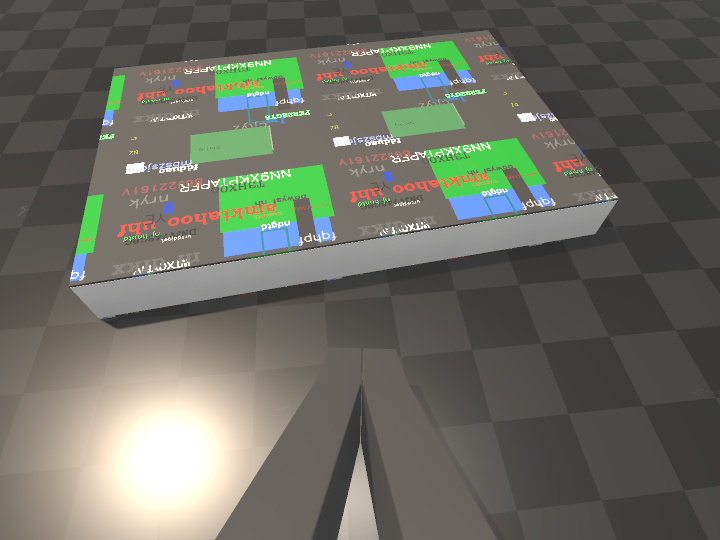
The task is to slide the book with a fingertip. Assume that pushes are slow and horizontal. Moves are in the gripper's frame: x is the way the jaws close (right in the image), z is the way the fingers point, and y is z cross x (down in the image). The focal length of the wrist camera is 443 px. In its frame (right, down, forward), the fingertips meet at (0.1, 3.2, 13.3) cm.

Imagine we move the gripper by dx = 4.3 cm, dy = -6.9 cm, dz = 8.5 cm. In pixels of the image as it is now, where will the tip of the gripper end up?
(464, 144)

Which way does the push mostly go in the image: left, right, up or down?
up

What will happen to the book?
It slides, and turns counterclockwise by about 30° (seen from above).
